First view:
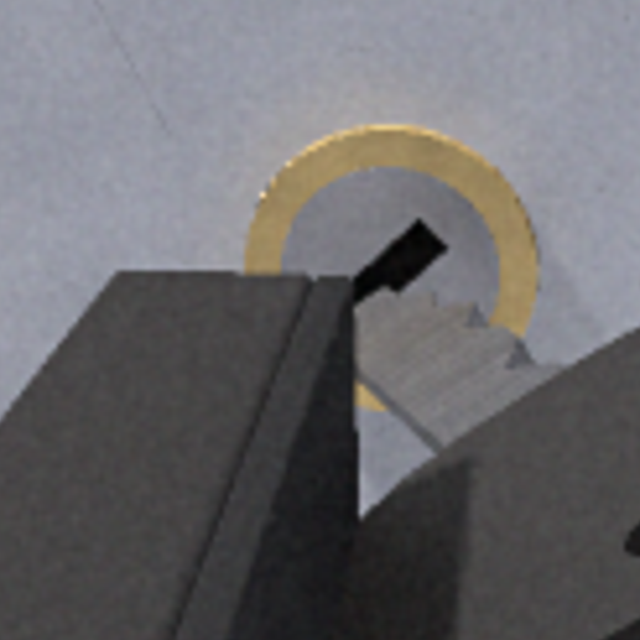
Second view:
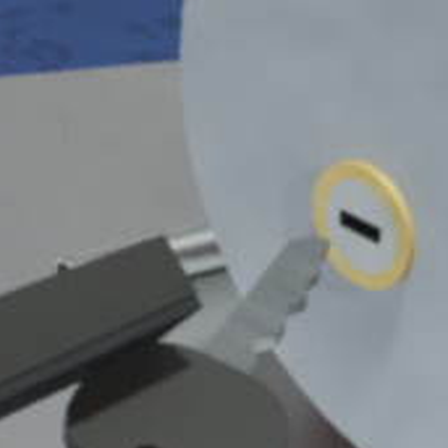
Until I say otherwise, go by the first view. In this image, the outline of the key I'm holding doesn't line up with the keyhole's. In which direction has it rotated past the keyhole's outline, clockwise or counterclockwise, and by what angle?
Clockwise, 15°.
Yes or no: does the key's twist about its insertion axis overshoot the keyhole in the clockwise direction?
Yes
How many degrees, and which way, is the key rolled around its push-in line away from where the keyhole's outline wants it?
15° clockwise.
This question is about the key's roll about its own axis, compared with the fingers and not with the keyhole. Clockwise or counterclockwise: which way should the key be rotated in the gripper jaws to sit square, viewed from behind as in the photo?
Clockwise
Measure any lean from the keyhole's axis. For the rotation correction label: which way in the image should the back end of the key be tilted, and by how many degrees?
Left, 16°
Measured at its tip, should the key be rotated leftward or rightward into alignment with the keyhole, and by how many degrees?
Rightward, 16°
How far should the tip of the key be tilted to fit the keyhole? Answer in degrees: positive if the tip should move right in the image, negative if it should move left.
+16°
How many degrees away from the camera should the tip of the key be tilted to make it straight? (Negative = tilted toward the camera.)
-14°
